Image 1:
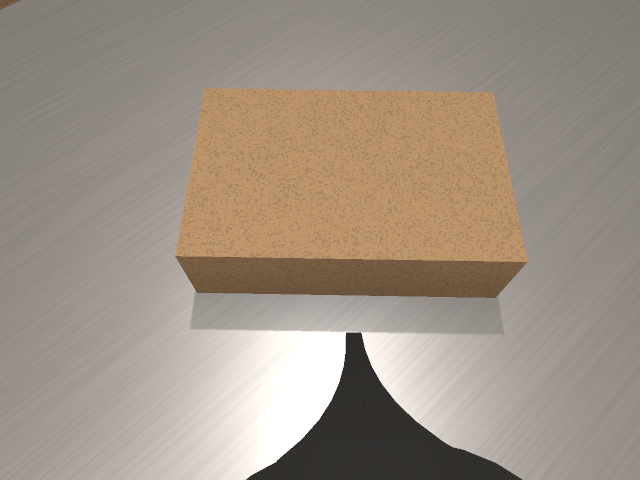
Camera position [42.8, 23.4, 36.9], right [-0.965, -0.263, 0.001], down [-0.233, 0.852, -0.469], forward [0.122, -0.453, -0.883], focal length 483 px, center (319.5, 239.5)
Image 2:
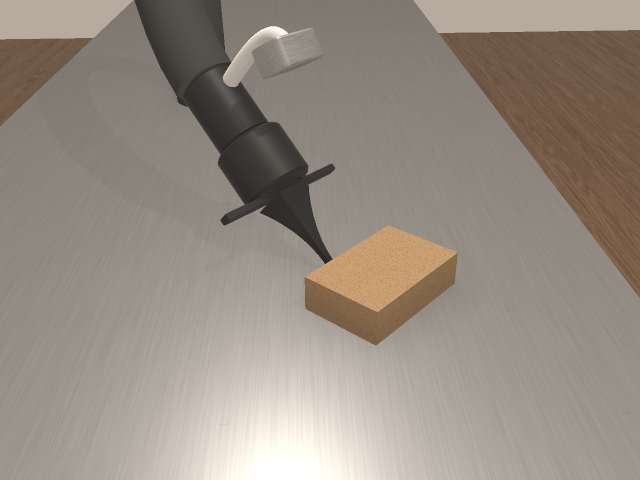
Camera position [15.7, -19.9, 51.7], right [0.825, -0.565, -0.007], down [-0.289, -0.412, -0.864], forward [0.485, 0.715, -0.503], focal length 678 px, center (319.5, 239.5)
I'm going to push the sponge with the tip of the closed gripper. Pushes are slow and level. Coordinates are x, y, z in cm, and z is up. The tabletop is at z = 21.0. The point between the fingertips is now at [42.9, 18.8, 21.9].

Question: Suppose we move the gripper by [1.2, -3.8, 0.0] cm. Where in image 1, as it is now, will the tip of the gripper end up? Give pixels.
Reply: [345, 228]

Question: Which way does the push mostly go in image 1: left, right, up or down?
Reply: up

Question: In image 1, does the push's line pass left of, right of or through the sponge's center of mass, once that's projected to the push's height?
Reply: Through it

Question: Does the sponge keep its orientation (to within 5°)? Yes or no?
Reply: Yes
